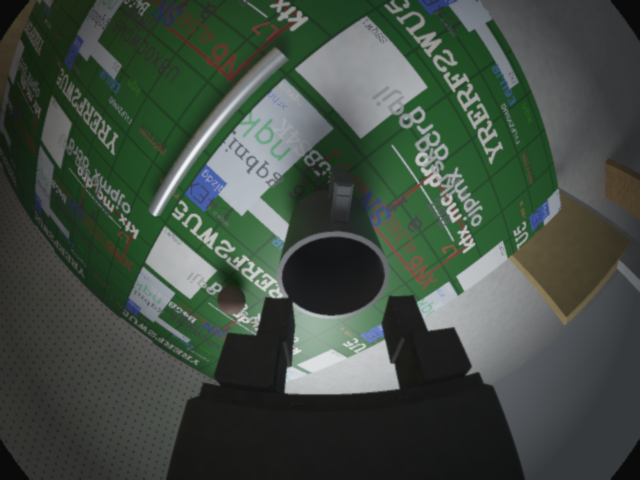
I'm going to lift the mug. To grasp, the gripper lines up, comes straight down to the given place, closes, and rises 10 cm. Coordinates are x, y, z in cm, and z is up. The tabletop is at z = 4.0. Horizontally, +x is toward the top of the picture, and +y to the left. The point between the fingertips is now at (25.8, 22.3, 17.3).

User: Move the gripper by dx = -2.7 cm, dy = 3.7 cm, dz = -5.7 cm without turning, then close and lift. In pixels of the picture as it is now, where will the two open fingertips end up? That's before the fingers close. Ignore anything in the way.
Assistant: (255, 279) and (315, 280)

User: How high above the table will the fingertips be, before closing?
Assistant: 7.6 cm

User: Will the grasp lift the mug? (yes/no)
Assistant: yes

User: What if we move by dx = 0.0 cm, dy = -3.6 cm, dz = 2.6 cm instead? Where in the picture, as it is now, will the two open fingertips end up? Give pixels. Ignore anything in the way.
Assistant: (373, 354) and (463, 342)

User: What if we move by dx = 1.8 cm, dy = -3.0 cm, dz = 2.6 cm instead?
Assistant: (365, 331) and (468, 319)

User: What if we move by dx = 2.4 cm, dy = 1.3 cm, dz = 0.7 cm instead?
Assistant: (258, 284) and (369, 284)

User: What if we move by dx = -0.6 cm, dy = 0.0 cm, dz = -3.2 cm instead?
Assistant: (299, 280) and (372, 279)

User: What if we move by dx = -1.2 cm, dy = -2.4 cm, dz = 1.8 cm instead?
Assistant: (342, 355) and (429, 347)

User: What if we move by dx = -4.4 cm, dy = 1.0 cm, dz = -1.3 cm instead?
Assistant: (285, 340) and (354, 340)

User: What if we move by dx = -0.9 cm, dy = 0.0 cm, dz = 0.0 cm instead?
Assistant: (295, 323) and (381, 321)

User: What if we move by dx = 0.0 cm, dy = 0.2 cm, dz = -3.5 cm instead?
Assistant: (296, 269) and (370, 269)
